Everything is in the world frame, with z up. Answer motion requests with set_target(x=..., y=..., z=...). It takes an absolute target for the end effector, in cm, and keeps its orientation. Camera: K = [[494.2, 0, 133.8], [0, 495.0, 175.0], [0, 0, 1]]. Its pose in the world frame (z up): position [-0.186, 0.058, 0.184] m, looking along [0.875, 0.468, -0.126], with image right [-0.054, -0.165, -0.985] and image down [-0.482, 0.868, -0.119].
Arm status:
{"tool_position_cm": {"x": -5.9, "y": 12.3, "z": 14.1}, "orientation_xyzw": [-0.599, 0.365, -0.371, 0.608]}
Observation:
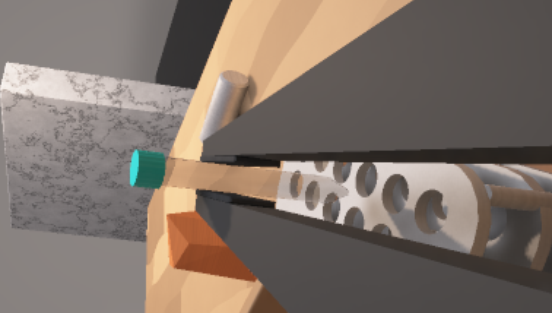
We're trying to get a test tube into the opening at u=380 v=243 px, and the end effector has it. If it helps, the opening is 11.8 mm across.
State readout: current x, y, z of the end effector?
{"x": -5.9, "y": 12.3, "z": 14.1}
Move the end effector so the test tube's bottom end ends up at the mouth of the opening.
set_target(x=-7.2, y=13.2, z=13.3)
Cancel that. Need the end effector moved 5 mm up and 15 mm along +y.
set_target(x=-5.9, y=13.8, z=14.6)
